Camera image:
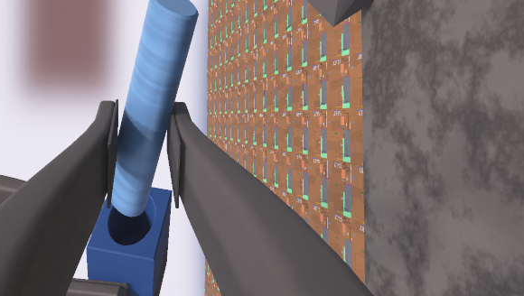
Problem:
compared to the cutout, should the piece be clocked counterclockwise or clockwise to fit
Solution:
clockwise
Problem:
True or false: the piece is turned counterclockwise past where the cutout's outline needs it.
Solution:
True
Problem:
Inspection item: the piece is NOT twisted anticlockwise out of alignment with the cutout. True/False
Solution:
False
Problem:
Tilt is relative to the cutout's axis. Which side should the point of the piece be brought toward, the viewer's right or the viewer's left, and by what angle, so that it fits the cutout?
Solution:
The viewer's right, 11°
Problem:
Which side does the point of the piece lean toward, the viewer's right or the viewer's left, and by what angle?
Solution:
The viewer's left, 11°
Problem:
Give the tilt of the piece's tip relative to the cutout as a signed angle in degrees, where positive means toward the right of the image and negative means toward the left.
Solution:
-11°
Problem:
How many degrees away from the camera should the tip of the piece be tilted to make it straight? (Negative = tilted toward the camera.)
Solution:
6°
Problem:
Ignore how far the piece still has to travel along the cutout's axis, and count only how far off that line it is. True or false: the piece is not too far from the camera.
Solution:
True
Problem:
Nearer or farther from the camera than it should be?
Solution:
nearer
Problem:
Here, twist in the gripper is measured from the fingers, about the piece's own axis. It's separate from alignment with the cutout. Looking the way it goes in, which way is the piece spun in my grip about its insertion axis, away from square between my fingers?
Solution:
Counterclockwise
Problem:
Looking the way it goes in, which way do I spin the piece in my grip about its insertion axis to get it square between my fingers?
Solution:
Clockwise
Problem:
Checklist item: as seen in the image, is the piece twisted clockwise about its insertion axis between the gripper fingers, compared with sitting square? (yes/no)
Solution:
No
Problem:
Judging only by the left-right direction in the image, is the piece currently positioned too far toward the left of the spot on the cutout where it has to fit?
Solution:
Yes
